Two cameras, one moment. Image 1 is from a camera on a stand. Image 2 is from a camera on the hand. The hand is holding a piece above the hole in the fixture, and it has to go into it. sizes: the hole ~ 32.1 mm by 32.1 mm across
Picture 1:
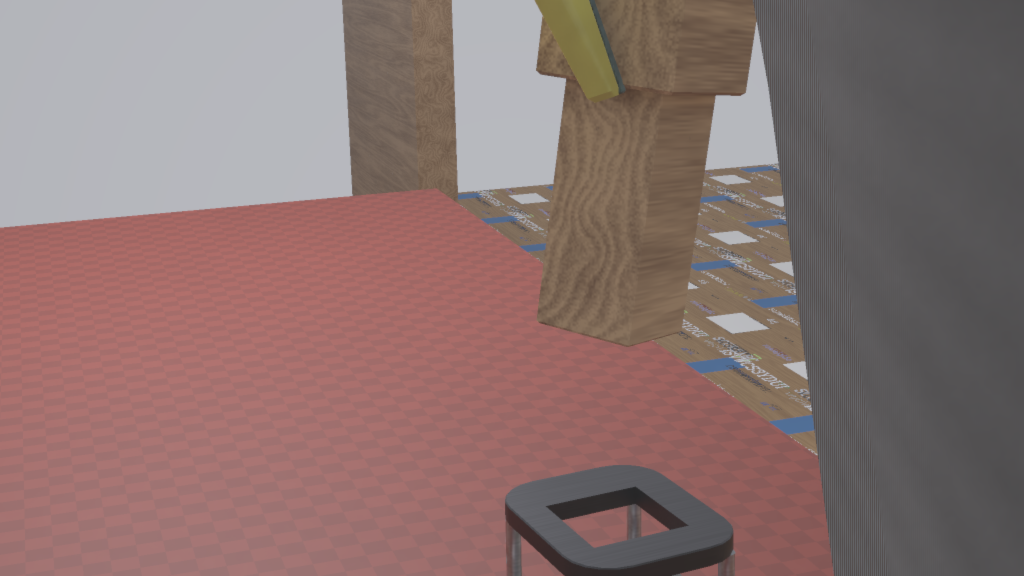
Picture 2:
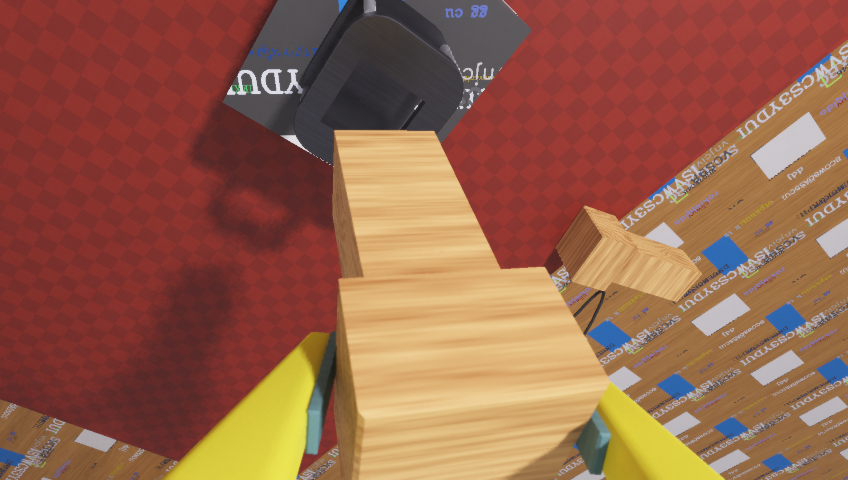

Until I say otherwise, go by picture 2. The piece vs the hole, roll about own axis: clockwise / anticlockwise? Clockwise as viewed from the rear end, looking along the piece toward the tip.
anticlockwise

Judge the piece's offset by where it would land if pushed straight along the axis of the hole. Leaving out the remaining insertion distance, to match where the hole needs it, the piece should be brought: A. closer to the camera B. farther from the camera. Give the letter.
B

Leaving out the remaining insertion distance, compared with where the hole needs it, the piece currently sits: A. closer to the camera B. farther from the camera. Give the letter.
A

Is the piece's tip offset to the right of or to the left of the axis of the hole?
right

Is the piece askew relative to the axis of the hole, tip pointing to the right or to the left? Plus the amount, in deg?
left, 7°

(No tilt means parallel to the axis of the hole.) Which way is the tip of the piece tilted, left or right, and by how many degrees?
Left, 7 degrees

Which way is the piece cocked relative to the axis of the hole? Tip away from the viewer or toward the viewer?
toward
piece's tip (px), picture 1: [609, 328]
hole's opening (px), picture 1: [615, 515]
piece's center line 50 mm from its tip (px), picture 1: [631, 160]
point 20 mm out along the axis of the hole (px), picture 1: [615, 454]
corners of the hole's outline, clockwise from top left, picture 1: [545, 506], [635, 486], [688, 525], [594, 547]
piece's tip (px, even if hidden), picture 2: [380, 172]
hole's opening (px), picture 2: [372, 111]
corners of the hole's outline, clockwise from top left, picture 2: [361, 57], [425, 102], [382, 159], [319, 121]
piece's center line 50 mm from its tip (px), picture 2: [411, 275]
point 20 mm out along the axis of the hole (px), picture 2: [373, 131]
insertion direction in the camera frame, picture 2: [-0.09, -0.59, 0.80]
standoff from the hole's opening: 59.2 mm
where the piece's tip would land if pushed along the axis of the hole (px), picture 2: [376, 105]
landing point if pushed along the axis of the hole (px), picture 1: [609, 511]

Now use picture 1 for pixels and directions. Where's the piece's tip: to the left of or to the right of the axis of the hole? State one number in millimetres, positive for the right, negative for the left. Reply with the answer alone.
-1.8

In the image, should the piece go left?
No
